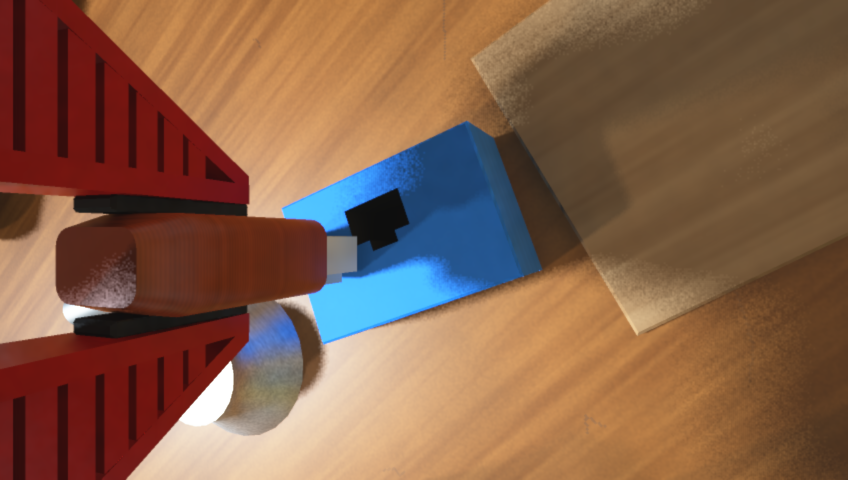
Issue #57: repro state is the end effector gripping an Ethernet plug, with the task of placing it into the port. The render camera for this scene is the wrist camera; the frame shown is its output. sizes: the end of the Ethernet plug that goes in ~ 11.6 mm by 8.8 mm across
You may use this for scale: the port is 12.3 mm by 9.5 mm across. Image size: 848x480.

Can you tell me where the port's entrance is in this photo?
x=376, y=217
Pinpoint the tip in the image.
x=331, y=253
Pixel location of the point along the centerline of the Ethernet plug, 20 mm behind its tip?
x=264, y=257
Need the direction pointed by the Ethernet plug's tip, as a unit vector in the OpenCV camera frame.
[0.38, 0.00, 0.93]
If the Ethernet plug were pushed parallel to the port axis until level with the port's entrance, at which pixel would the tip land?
x=337, y=253
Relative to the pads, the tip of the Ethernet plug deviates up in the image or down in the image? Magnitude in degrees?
0°
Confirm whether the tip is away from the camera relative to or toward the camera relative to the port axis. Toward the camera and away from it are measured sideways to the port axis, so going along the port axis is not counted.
Away
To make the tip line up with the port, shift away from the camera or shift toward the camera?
Toward
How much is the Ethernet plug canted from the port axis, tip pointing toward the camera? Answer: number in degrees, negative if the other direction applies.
0
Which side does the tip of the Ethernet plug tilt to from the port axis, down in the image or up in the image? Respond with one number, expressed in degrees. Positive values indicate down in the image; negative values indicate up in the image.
0
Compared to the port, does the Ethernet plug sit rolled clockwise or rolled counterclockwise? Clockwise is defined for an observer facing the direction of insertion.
Clockwise
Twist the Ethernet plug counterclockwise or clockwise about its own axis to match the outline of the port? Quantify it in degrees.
20° counterclockwise
